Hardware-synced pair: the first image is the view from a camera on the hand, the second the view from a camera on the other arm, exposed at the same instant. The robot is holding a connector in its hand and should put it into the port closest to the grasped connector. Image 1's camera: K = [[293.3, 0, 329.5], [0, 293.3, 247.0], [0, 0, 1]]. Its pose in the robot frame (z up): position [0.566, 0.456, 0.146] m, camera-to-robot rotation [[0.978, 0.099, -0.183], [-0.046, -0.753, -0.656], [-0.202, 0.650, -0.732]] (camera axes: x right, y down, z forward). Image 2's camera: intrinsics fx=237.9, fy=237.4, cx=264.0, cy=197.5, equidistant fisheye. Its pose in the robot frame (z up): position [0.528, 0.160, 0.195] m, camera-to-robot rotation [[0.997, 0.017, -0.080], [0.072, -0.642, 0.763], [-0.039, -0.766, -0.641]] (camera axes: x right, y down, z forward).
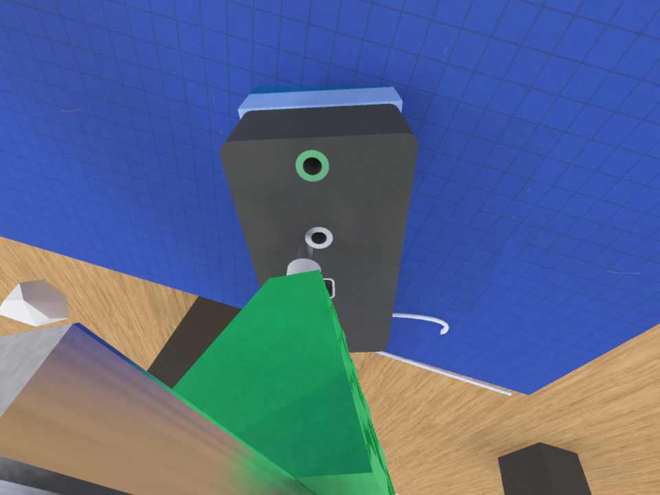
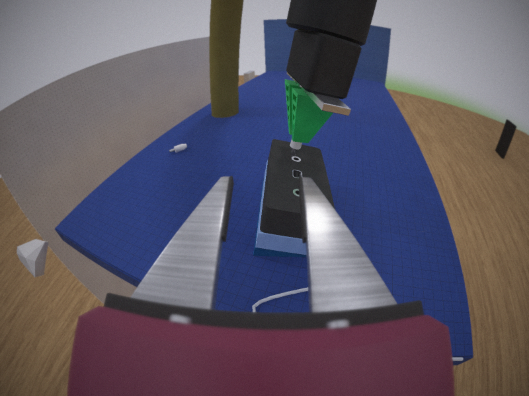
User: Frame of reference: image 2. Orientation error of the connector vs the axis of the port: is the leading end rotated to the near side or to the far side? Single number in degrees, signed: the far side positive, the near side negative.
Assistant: 2
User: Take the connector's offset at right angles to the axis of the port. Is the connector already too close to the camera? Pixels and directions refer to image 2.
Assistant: Yes
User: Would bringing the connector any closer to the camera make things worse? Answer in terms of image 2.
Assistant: Yes
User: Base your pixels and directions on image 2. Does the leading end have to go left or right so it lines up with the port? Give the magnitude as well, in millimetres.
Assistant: right, 5 mm
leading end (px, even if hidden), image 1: x=305, y=248
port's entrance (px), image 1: x=318, y=238
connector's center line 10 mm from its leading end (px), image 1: x=304, y=268
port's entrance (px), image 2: x=296, y=158
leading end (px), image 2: x=292, y=155
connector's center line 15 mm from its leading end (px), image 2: x=296, y=143
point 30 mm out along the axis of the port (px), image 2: x=303, y=134
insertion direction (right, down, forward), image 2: [-0.17, 0.75, 0.64]
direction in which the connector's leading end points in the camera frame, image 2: [-0.17, 0.72, 0.67]
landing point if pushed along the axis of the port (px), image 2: x=291, y=158
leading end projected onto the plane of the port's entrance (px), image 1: x=306, y=240
